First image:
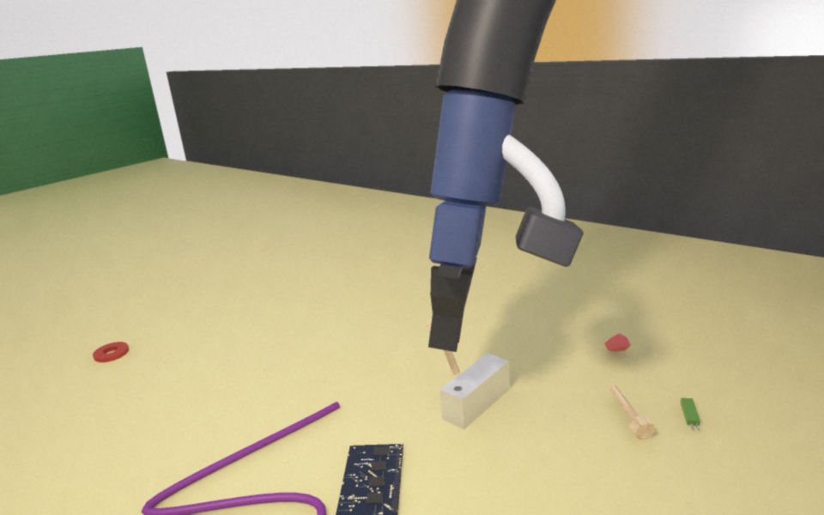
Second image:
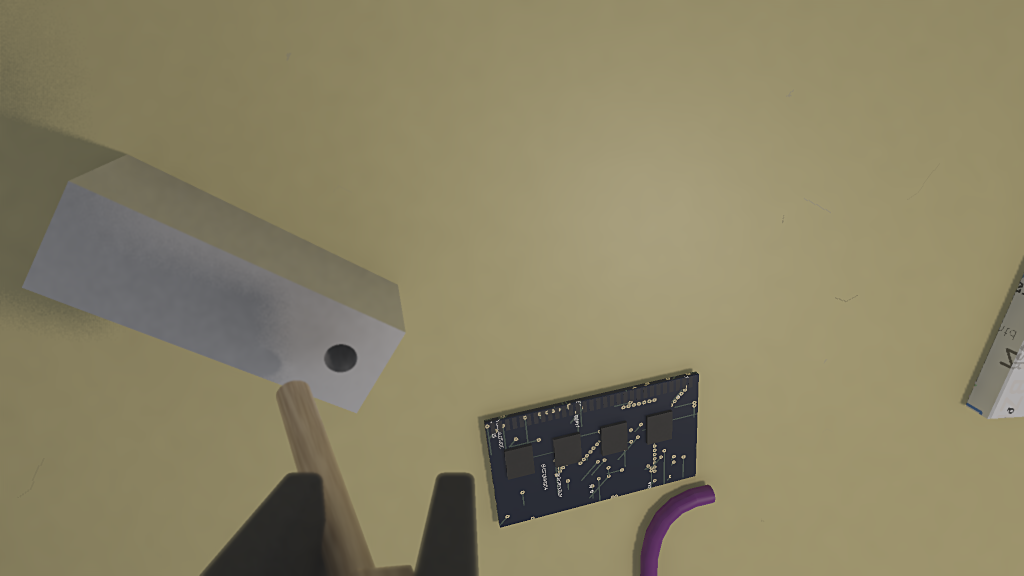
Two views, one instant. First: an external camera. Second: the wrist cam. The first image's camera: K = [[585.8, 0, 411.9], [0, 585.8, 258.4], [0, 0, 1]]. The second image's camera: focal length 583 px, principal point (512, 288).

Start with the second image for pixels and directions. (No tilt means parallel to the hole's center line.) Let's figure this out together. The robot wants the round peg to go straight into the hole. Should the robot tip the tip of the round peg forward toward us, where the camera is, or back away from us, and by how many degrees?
Back away from us, 8 degrees.

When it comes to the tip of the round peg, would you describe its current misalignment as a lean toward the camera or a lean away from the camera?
Toward

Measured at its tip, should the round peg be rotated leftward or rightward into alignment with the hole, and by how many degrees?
Rightward, 17°

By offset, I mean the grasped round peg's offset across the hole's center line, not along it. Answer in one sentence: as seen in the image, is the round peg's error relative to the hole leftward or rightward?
Its error is leftward.

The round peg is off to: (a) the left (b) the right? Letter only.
a

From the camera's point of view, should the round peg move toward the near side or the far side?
Toward the near side.

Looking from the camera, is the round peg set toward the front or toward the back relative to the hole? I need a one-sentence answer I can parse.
It is set toward the back.

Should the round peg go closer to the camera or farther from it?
Closer
